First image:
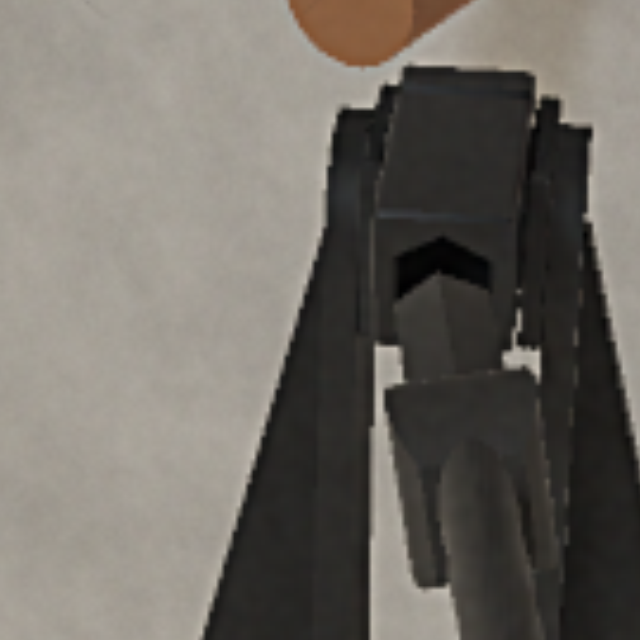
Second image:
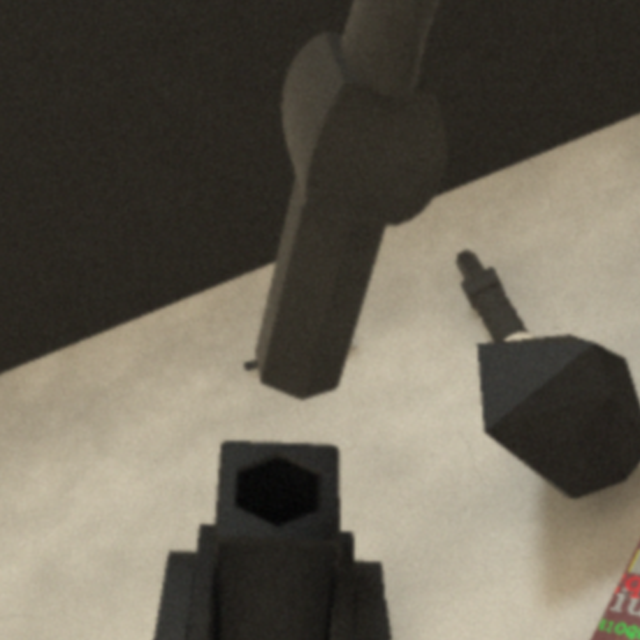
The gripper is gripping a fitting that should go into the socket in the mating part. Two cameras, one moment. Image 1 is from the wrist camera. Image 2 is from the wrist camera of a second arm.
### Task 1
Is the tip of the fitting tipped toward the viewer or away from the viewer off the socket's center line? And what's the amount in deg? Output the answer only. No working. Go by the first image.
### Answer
away, 8°
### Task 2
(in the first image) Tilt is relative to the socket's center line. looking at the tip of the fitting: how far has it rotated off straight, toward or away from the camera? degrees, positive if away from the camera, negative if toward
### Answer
+8°
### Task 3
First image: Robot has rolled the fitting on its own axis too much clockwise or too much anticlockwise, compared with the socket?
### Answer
anticlockwise
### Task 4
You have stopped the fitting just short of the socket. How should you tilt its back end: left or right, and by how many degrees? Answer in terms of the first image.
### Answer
Left, 9°
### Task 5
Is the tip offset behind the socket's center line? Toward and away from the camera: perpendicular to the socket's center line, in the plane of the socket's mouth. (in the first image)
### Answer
no
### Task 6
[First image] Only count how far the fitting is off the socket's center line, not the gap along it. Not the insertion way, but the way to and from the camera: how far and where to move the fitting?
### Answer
4 mm farther from the camera
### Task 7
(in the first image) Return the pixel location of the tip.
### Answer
(444, 319)
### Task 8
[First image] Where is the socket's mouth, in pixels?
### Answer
(442, 285)
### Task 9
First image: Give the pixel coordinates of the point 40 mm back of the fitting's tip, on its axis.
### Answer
(500, 635)
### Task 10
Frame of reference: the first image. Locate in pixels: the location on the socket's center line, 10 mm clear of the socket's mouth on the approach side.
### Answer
(430, 362)
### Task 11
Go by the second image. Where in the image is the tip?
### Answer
(295, 373)
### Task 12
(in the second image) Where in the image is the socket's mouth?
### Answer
(278, 488)
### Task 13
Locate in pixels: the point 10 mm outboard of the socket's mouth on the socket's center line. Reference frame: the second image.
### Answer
(282, 408)
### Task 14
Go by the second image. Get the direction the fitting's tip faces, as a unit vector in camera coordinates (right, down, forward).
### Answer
[-0.18, 0.76, 0.63]
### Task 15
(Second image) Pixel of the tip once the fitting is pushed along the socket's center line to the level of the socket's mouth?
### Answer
(290, 456)
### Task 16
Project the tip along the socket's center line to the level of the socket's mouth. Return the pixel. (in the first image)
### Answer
(456, 241)
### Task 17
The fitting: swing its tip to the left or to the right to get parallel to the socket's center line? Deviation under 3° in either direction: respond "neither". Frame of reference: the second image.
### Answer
right
